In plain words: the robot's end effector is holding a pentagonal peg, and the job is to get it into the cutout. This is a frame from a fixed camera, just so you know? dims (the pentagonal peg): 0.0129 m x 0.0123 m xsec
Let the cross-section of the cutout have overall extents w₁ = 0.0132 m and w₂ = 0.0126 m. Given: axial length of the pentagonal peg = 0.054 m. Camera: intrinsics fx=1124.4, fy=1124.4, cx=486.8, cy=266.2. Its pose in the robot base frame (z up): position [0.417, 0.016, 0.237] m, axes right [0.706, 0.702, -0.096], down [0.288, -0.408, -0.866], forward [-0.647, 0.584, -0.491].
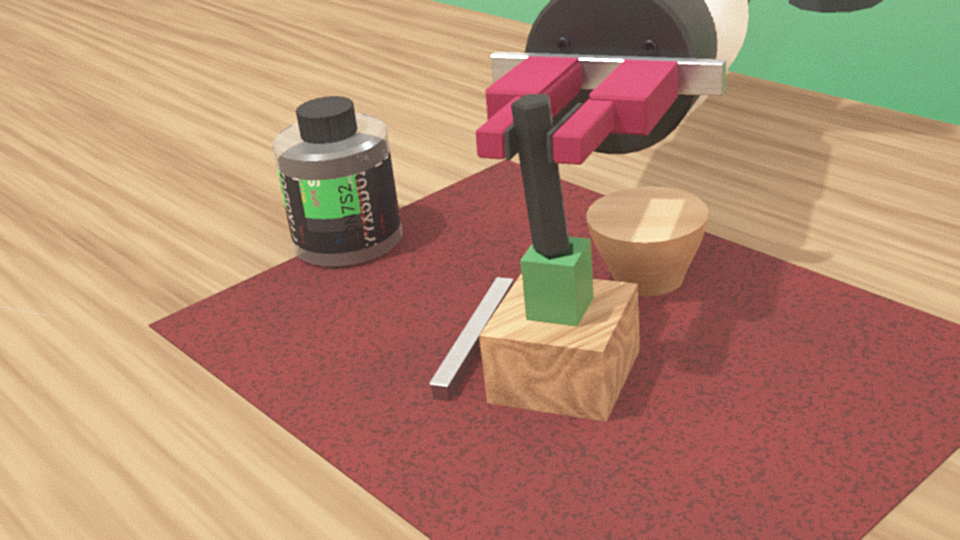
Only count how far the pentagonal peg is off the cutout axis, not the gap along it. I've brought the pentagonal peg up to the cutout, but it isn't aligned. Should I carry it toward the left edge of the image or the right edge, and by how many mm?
The right edge, 0.8 mm
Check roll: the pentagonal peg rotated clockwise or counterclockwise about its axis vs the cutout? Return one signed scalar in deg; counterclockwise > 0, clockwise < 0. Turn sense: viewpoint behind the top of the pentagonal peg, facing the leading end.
0
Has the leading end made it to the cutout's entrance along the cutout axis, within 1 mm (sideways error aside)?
Yes
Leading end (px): (553, 248)
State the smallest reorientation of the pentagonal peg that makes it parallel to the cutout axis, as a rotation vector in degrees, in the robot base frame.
[-2, 3, 0]
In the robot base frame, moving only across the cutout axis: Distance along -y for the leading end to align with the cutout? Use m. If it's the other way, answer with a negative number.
-0.0007
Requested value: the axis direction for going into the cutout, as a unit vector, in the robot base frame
[0.00, 0.00, -1.00]
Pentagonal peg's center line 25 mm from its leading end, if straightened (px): (548, 182)
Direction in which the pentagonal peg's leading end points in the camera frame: [0.16, 0.87, 0.47]
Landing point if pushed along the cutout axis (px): (553, 250)
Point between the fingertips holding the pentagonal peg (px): (527, 147)
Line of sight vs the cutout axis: 61 deg
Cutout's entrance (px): (555, 249)
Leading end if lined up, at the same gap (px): (555, 248)
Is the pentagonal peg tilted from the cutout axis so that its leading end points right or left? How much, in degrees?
4 deg right
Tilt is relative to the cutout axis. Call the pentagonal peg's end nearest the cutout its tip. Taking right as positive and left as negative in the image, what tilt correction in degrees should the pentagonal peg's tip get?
-4°
